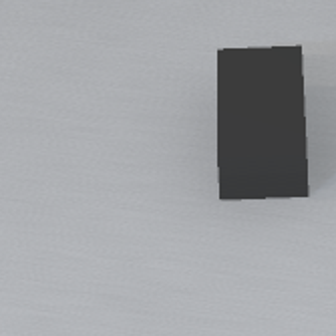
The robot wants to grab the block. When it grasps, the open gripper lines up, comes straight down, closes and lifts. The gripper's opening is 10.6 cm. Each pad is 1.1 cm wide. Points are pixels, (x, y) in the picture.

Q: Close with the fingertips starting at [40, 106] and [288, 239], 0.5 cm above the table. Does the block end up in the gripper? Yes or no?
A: No
